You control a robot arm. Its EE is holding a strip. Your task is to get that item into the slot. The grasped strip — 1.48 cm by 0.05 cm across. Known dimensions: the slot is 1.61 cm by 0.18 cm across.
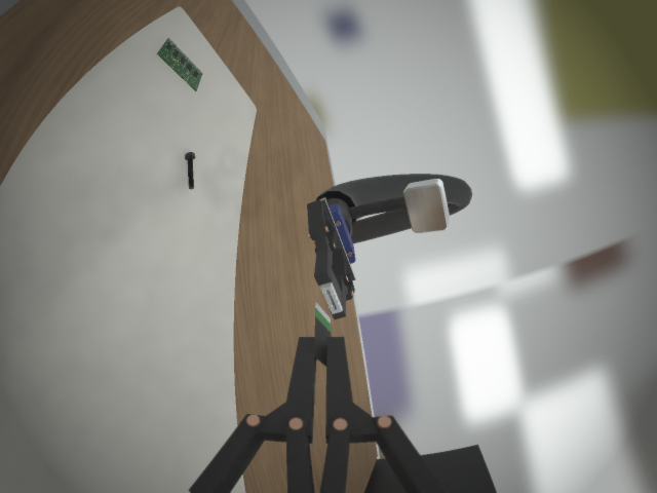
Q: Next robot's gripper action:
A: Tilt the strip's back end 4° left and 11° towards the camera, pivoting on its leading end. Turn it 10° clockwise, as seen from its back end. Move the strip 4 mm right and 10 mm away from the camera. Then push it straight in.
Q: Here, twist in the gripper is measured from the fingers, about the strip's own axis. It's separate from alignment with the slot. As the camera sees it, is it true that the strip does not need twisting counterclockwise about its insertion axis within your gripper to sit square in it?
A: Yes
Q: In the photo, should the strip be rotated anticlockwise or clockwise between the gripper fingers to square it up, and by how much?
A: It should be rotated 29° clockwise between the fingers.
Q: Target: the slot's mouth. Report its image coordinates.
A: (331, 300)
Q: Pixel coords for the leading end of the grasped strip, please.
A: (323, 311)
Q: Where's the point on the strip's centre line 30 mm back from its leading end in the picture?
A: (323, 357)
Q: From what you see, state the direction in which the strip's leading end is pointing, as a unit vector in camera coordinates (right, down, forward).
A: [-0.01, -0.54, 0.84]
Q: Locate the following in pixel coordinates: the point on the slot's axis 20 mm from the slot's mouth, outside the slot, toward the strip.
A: (330, 319)
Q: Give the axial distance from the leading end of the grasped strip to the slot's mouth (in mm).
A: 27 mm
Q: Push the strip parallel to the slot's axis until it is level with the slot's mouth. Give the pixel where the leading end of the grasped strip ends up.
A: (325, 286)
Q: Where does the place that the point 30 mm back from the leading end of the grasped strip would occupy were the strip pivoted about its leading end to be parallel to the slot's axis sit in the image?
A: (319, 349)
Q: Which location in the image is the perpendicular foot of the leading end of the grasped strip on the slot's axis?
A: (330, 326)
